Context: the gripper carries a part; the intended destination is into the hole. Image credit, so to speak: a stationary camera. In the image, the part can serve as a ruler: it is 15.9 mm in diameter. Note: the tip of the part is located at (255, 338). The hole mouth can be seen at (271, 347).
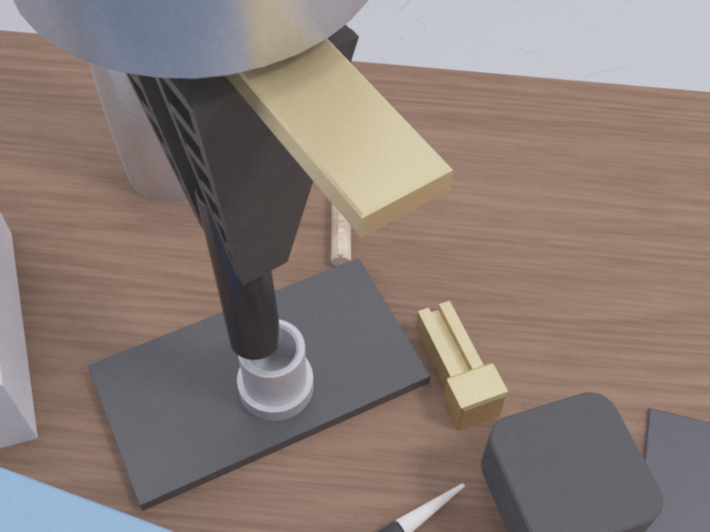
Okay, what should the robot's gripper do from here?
Swing the part's back end 3.2 degrees towards the camera, pivoting on its lower end. Shift the part 4 mm right and 2 mm away from the camera. Then slide it straight in.
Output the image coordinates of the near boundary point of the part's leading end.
(258, 359)
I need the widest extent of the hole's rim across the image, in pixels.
51
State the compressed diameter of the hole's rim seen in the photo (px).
44
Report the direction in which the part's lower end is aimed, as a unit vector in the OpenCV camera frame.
[0.02, 0.61, 0.79]
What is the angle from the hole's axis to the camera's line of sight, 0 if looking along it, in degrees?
29.9
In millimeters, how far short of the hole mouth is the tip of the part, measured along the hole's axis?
10 mm
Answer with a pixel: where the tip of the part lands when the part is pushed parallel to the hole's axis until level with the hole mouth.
(257, 353)
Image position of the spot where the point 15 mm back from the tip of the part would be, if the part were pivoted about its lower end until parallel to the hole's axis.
(251, 312)
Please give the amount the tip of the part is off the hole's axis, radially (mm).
5
